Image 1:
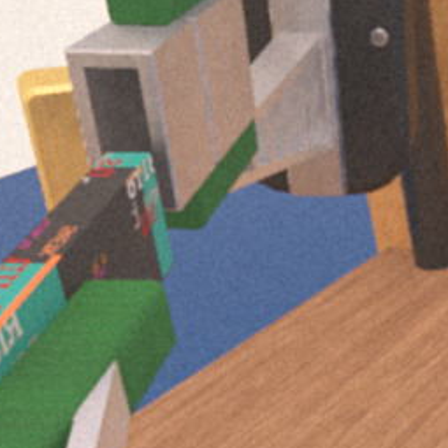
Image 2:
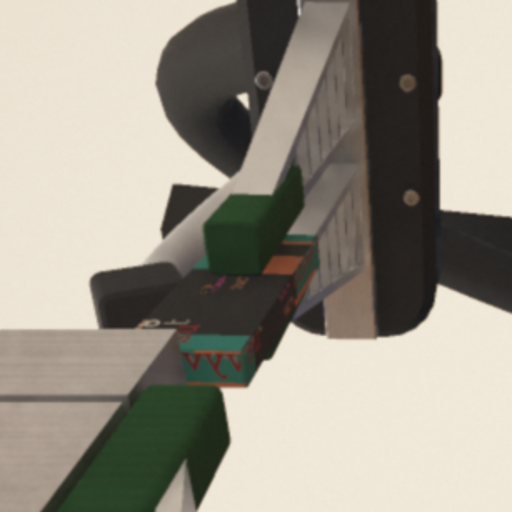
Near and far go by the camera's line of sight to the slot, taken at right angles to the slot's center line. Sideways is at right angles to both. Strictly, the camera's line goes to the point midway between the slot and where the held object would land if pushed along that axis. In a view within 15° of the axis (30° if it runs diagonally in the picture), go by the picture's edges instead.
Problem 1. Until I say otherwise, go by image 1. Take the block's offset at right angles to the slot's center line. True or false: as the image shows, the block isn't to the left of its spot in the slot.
True
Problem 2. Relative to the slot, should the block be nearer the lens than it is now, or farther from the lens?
Nearer
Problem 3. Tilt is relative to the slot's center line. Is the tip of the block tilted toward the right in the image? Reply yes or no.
no
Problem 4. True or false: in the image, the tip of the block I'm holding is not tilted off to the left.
False
